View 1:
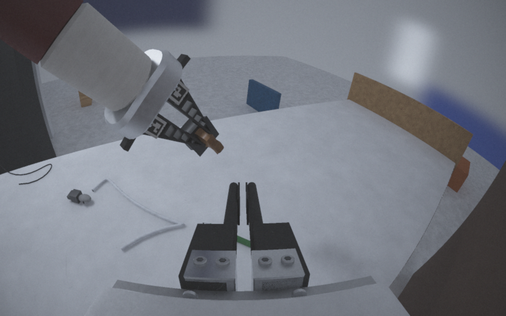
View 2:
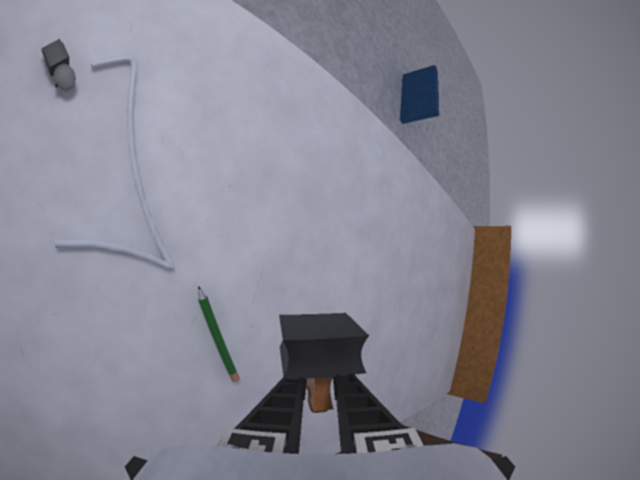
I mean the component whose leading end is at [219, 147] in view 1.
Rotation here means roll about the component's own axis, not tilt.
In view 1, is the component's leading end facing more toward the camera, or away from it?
Toward
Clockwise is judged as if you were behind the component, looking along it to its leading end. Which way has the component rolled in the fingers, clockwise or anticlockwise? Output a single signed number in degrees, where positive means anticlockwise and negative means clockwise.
10
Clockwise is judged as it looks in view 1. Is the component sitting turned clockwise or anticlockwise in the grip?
Clockwise
